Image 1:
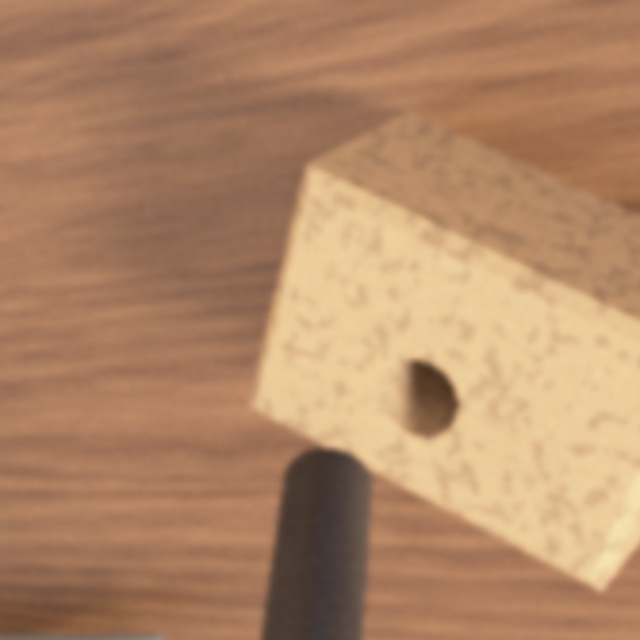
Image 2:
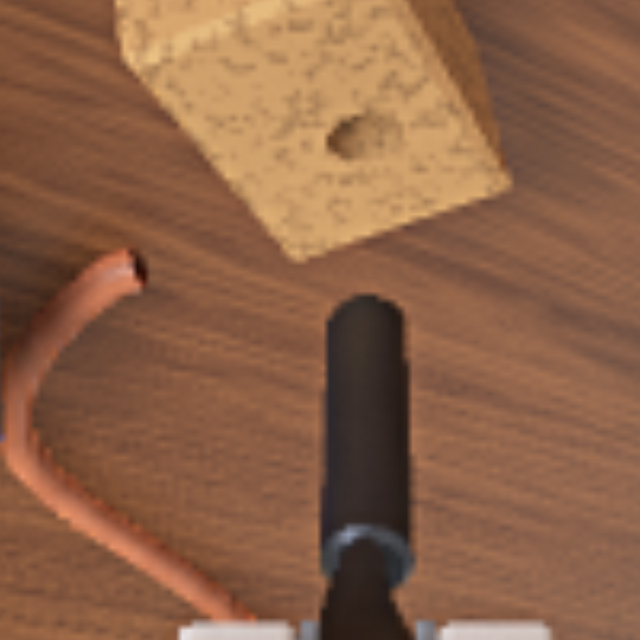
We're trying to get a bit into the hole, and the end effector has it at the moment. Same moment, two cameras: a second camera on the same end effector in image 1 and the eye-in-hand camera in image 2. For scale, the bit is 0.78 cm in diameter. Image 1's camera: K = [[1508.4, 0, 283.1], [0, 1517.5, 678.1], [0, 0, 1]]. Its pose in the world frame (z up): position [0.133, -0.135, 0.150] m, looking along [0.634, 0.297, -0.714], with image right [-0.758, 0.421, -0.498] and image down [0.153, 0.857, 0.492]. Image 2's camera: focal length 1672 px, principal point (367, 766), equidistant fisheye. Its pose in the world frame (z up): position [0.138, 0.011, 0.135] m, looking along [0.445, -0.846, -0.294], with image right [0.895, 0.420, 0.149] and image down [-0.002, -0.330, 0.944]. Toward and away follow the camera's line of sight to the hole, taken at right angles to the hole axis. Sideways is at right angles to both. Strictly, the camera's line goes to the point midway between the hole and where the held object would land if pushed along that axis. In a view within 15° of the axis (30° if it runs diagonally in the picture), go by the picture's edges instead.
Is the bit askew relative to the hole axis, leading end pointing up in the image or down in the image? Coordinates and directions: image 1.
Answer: up

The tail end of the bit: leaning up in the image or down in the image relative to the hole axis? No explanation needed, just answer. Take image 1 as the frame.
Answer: down

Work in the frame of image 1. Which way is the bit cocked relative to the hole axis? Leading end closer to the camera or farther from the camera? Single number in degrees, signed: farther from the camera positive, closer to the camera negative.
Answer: +12

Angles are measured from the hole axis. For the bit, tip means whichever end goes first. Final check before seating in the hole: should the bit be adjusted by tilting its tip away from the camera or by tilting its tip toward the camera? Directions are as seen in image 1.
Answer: It should be adjusted by tilting its tip 12° toward the camera.

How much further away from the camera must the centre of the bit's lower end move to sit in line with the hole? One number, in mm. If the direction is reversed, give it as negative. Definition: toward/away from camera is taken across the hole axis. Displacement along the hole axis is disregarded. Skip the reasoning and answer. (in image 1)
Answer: +3

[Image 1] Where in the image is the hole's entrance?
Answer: (421, 399)

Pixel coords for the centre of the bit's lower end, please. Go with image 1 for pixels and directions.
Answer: (328, 479)

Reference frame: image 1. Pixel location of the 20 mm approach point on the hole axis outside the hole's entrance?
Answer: (323, 480)

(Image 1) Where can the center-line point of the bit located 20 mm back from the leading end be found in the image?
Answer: (312, 632)

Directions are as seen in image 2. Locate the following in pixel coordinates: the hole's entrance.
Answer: (365, 137)

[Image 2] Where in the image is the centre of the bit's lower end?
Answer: (366, 324)

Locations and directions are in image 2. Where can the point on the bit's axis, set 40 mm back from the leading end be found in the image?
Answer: (366, 595)

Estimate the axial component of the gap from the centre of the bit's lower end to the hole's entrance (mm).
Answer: 24 mm

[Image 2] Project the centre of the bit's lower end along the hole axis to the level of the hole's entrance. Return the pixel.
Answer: (332, 137)

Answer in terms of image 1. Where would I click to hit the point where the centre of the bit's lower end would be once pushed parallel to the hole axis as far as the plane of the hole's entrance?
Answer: (445, 381)

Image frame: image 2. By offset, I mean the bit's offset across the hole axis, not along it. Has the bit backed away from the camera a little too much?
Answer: No

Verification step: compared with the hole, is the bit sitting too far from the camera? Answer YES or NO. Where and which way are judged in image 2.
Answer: NO

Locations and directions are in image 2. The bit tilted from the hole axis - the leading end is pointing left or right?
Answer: right

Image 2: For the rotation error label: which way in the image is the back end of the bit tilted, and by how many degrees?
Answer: Left, 5°
